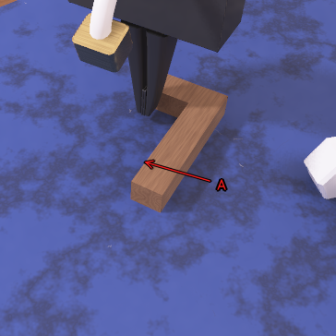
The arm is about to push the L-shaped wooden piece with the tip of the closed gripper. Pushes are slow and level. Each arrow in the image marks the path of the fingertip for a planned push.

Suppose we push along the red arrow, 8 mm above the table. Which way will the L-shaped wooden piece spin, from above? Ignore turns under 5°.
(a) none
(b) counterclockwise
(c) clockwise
c
